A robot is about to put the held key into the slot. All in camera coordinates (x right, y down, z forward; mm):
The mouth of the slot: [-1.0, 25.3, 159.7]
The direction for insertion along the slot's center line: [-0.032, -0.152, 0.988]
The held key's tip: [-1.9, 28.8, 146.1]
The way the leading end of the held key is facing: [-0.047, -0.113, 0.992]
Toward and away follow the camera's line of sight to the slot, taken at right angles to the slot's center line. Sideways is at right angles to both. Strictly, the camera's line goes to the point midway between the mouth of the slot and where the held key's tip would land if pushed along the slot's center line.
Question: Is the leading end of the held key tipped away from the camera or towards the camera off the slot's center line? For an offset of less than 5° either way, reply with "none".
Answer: none
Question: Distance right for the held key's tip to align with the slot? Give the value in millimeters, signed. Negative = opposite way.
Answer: 1
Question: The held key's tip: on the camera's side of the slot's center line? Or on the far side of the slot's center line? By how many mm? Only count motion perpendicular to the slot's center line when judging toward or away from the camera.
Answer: Far side, 1 mm
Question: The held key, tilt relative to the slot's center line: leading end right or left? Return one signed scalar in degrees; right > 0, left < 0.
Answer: -1
